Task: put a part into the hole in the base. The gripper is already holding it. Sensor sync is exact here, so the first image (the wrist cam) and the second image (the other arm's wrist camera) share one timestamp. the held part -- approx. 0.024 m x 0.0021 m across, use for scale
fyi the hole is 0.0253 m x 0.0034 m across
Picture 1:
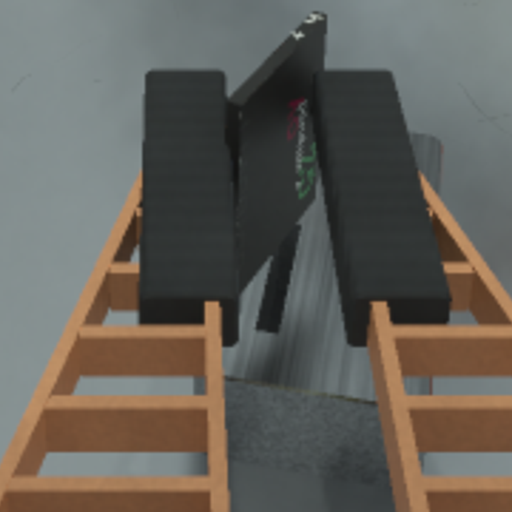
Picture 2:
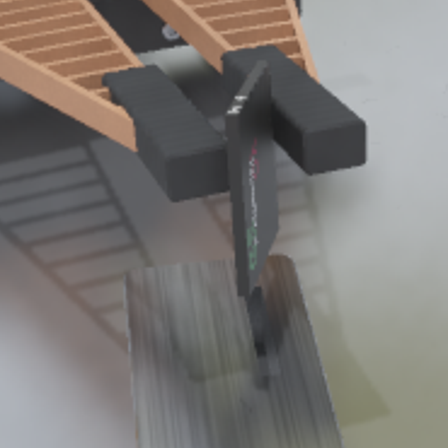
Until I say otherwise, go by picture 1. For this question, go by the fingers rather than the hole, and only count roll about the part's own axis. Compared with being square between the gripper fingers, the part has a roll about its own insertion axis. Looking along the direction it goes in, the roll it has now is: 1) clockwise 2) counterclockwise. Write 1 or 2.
1

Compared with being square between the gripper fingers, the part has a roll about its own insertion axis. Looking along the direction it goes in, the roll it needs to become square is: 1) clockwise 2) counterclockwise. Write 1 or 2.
2

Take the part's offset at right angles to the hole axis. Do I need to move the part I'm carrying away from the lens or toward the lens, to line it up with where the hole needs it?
I need to move it away from the lens.

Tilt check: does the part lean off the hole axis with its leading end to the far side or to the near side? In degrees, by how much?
far side, 5 deg

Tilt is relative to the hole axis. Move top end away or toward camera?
away

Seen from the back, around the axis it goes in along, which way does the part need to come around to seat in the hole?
Counterclockwise

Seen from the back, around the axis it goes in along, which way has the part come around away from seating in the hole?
Clockwise
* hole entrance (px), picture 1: (279, 274)
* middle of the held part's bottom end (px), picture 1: (270, 246)
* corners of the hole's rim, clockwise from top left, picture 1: (280, 222), (301, 225), (278, 334), (254, 330)
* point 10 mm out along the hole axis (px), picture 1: (283, 217)
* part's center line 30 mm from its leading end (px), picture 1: (278, 67)
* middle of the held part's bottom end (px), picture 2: (259, 262)
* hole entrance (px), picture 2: (261, 329)
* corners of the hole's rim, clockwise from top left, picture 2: (242, 287), (261, 285), (281, 374), (260, 376)
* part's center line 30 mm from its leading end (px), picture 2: (248, 97)
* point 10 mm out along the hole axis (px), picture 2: (258, 280)
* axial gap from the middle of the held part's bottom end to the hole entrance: 10 mm
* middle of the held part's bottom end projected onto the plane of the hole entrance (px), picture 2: (261, 307)
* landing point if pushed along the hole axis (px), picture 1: (267, 301)
